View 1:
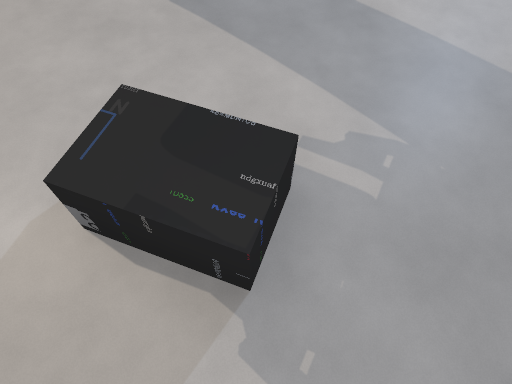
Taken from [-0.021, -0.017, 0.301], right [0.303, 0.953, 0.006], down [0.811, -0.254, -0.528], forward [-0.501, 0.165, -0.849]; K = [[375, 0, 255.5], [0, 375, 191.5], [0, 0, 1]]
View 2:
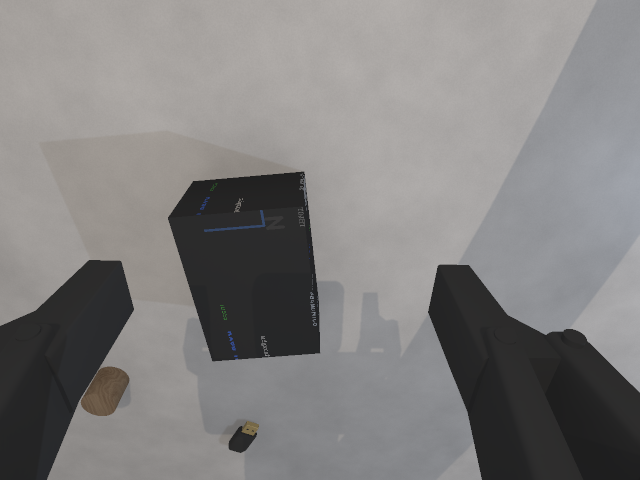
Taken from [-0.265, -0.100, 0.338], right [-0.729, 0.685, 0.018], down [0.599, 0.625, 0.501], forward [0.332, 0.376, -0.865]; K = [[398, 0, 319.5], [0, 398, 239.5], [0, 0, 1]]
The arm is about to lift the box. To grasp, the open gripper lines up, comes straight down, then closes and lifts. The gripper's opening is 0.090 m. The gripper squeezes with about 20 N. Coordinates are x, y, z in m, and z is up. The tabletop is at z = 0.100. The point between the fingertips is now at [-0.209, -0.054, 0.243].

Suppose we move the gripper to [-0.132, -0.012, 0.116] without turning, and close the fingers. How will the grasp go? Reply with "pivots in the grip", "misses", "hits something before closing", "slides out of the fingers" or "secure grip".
secure grip

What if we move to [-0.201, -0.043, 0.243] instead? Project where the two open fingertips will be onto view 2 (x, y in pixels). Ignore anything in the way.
[144, 322] and [431, 324]

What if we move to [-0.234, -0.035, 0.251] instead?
[229, 293] and [552, 296]

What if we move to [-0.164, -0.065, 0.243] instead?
[18, 346] and [299, 348]

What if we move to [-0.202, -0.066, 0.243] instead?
[76, 277] and [387, 280]

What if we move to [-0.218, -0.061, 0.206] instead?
[165, 198] and [415, 203]

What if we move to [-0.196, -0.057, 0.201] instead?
[144, 236] and [373, 239]

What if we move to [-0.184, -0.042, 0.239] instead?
[120, 343] and [387, 344]

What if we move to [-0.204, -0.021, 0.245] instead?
[205, 359] and [479, 360]
